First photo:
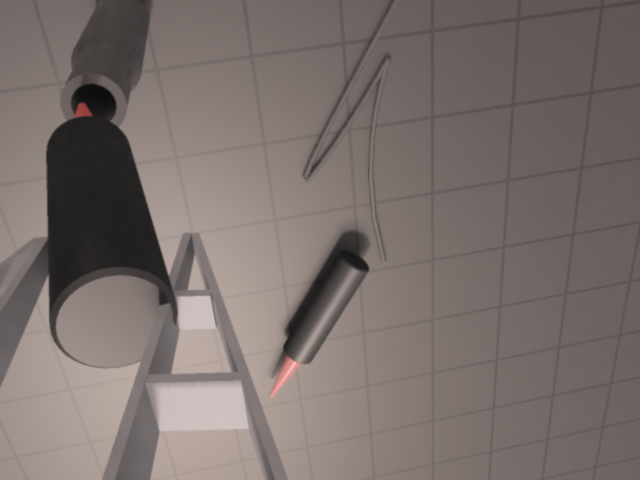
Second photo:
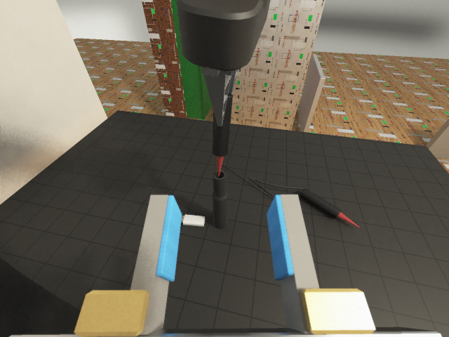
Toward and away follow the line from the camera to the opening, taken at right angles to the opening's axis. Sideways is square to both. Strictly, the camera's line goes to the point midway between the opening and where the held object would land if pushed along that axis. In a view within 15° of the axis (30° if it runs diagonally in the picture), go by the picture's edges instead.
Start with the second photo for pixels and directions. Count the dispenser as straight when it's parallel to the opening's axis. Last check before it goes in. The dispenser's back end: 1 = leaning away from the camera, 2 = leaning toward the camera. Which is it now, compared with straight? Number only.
1
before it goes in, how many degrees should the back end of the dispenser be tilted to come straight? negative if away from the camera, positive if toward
+8°
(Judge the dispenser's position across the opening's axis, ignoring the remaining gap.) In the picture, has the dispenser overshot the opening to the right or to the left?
It has overshot to the left.
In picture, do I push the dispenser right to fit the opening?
Yes
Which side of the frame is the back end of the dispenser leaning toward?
Right
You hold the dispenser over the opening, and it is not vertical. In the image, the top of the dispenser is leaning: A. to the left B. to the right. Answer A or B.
B
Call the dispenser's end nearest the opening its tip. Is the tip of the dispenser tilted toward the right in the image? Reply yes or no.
no
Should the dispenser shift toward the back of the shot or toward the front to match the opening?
Toward the back
